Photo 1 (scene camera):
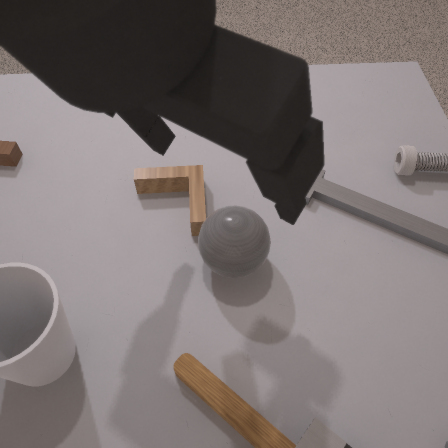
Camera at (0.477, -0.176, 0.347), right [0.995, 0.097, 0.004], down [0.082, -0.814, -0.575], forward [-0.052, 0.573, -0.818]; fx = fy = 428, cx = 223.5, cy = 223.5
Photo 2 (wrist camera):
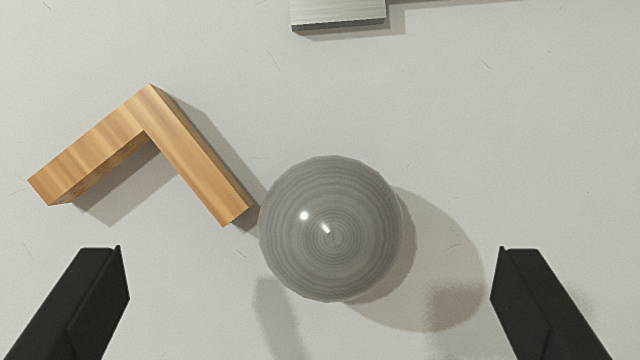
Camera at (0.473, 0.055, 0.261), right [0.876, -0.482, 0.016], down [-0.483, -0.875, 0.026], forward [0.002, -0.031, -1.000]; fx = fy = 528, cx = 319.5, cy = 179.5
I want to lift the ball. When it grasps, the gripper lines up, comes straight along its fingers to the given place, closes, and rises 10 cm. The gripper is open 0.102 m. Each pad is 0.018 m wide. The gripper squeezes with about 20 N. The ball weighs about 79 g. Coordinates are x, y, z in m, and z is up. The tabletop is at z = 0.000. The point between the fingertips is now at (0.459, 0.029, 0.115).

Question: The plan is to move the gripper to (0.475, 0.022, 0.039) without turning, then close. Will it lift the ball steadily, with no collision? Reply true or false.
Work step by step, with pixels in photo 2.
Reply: Open fingertips: (229, 232) and (471, 233)
Their height above the table: 0.039 m
Way in: clear.
The fingers overlap it by 0.024 m from their tips.
Width at the pads: 0.060 m
Once gripped, the pads press on it about 10° from head-on.
Weight: about 79 g
Center of mass: (330, 228)
The pads can hold that.
Answer: true
